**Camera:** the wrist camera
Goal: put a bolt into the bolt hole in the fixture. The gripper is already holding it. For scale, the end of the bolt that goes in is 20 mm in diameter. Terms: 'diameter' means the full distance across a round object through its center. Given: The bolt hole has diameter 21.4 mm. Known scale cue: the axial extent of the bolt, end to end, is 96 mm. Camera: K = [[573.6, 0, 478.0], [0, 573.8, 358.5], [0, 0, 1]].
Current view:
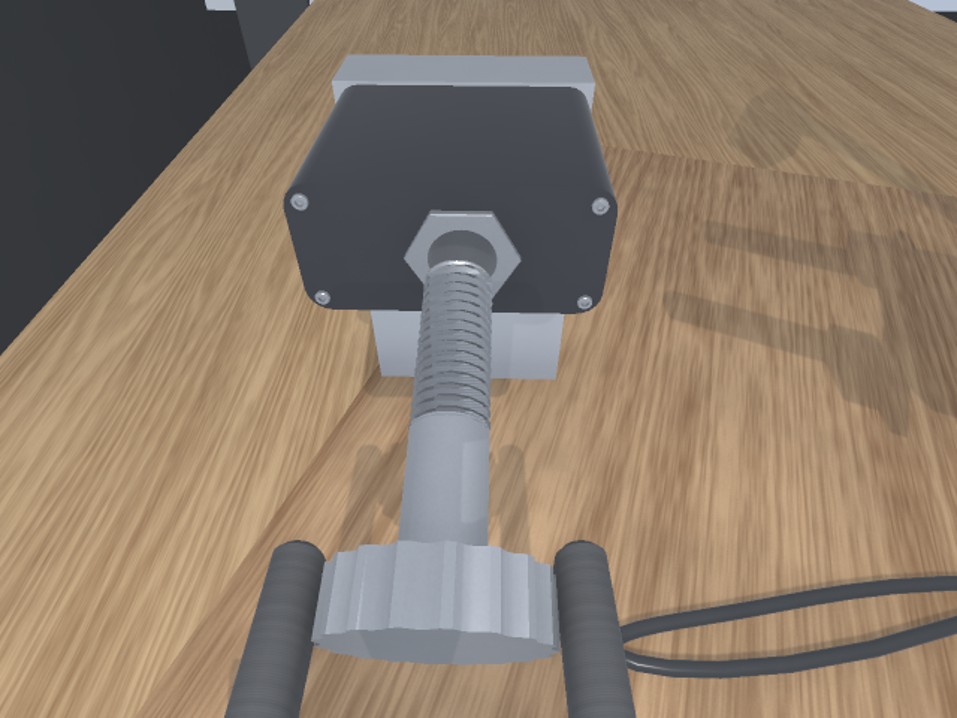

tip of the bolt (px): [458, 282]
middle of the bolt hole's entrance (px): [462, 260]
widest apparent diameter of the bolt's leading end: 63 px
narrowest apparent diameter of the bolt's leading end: 42 px
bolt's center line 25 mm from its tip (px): [454, 352]
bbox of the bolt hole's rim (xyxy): [427, 230, 496, 288]
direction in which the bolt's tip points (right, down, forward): [0.03, -0.83, 0.56]
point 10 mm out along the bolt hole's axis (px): [460, 279]
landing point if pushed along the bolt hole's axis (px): [460, 257]
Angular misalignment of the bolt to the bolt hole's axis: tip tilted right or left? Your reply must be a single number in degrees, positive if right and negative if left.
-1
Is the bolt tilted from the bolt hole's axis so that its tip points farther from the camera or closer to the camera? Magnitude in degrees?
12° closer
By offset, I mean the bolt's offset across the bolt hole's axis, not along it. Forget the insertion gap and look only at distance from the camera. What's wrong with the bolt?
Too close to the camera.
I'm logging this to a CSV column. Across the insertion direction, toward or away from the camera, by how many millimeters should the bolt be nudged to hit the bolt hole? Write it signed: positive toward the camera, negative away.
-1
